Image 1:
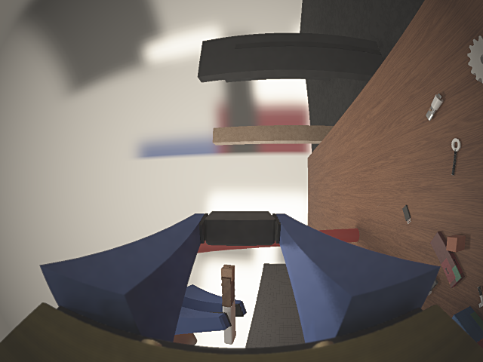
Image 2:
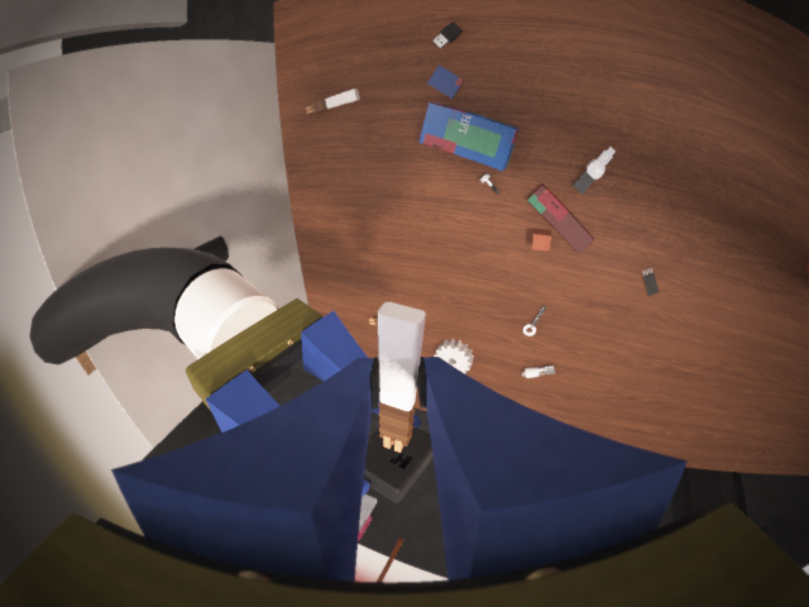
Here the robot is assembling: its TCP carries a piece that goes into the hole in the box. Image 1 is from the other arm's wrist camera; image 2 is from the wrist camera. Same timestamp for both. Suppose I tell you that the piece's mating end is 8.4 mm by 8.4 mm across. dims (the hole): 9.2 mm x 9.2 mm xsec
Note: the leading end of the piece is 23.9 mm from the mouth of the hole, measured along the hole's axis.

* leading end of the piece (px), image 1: [228, 266]
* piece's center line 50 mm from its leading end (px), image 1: [229, 318]
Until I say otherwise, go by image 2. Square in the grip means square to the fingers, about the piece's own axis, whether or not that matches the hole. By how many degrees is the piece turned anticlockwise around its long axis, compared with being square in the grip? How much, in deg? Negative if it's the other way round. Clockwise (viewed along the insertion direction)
-22
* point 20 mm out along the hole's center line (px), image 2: [403, 439]
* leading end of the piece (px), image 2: [395, 443]
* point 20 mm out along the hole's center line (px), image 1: [236, 261]
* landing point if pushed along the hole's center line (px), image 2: [394, 466]
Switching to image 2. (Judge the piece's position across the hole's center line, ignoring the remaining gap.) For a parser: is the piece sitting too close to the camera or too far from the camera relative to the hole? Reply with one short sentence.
It is too close to the camera.
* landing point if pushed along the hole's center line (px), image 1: [227, 235]
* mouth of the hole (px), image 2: [401, 459]
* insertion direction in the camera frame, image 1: [0.00, -1.00, -0.01]
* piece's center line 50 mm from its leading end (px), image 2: [399, 369]
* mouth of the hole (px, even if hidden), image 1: [235, 235]
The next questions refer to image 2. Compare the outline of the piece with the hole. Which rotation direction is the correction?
Clockwise
